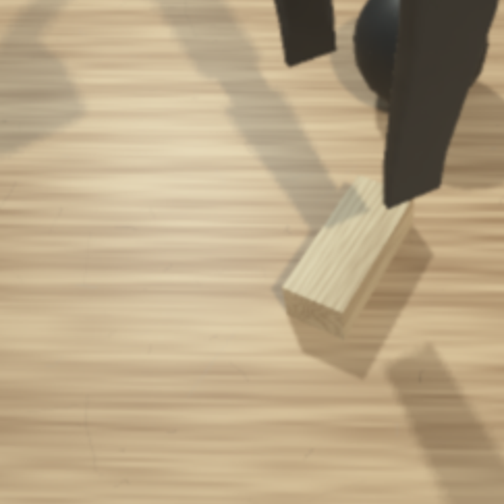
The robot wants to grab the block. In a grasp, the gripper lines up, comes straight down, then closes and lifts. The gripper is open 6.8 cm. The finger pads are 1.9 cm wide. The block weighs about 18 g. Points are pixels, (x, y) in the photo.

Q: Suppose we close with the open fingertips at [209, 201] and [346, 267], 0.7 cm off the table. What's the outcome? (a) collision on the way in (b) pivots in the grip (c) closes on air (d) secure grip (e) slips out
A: a
